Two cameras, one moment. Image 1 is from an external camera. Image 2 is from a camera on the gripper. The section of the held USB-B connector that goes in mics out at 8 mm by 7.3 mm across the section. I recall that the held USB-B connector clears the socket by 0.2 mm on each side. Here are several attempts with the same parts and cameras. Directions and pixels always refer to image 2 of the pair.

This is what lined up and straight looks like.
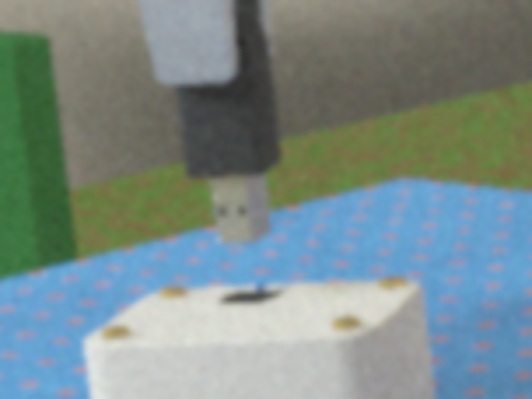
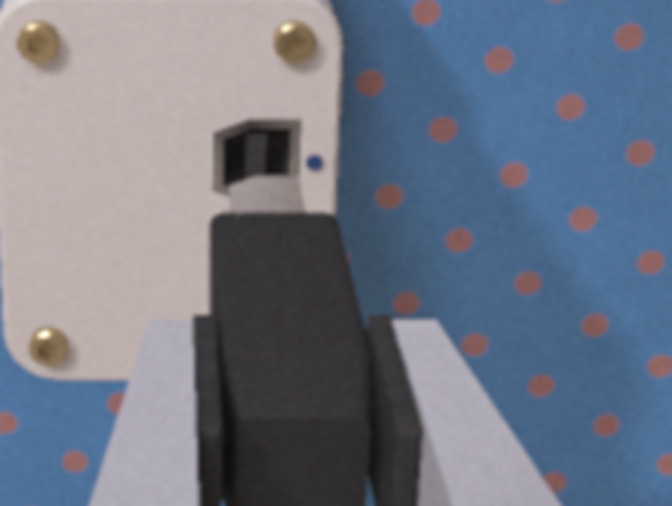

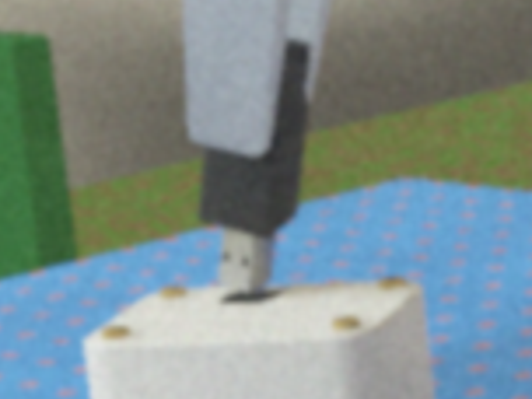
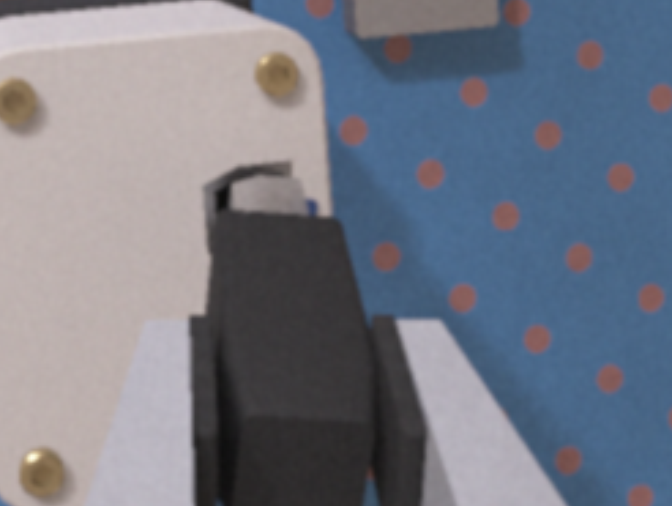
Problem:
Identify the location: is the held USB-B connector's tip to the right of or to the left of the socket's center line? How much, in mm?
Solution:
1 mm right
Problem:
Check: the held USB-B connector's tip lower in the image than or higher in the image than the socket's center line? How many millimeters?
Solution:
1 mm higher
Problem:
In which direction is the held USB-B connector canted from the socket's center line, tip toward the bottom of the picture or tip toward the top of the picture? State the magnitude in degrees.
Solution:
16 degrees up
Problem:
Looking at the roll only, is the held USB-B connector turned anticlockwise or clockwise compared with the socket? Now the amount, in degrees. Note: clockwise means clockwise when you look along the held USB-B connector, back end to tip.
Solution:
8 degrees clockwise

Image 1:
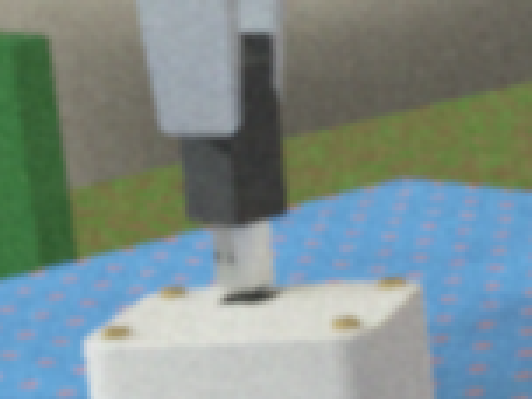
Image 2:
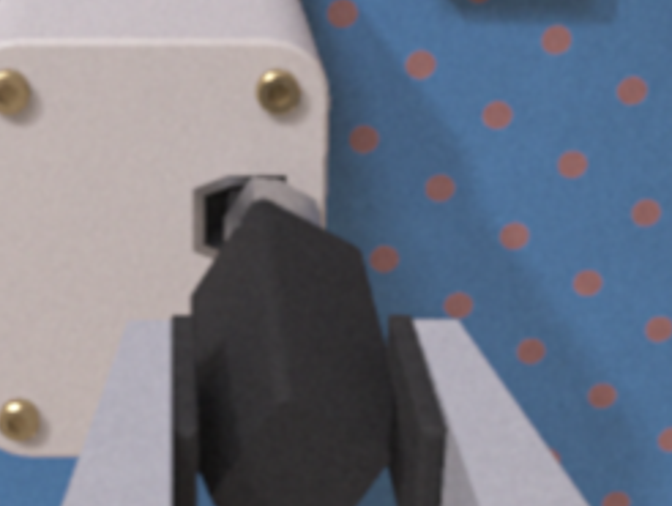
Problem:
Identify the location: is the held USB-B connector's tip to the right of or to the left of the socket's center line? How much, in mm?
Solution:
3 mm right
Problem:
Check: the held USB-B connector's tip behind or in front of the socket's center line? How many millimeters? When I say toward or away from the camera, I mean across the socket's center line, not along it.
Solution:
1 mm in front
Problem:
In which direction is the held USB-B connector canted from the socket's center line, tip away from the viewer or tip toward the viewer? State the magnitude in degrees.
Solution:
2 degrees toward
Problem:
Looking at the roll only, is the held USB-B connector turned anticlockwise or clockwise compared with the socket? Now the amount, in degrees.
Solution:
30 degrees clockwise

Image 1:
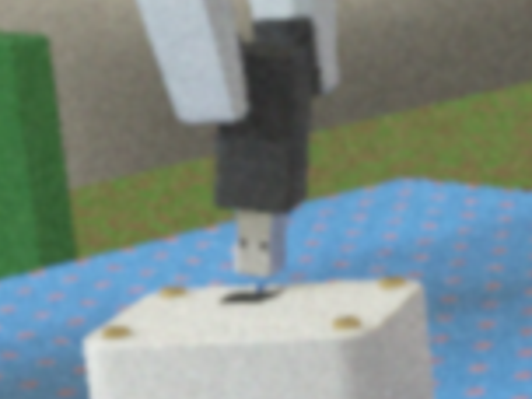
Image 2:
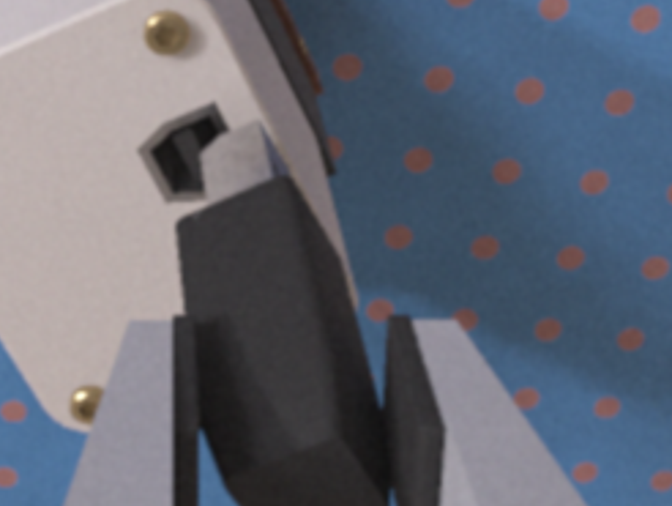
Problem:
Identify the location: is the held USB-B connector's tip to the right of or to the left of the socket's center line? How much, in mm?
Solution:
5 mm right
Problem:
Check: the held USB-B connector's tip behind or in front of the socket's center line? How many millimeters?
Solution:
2 mm in front
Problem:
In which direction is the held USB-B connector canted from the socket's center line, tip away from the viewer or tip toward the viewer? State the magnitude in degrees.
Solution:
9 degrees toward
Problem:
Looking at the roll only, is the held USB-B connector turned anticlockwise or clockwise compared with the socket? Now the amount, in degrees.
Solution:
2 degrees anticlockwise

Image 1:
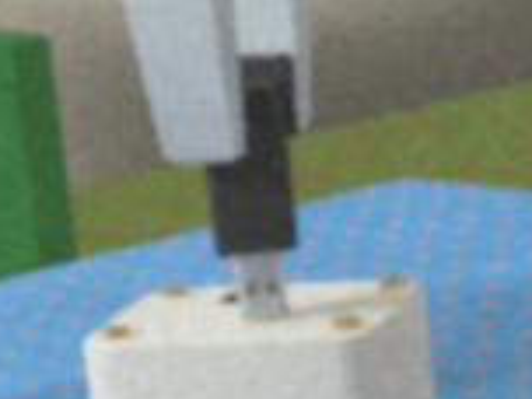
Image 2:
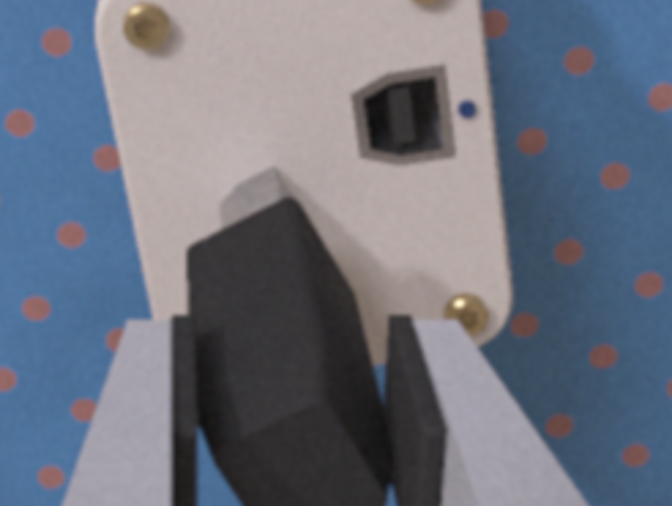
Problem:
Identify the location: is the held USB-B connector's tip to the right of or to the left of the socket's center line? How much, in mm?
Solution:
17 mm left
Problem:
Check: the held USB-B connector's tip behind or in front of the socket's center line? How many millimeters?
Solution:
6 mm behind
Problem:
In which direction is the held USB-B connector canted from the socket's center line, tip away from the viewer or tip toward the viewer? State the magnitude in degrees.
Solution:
0 degrees
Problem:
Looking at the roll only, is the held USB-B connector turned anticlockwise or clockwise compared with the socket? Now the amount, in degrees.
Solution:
20 degrees anticlockwise
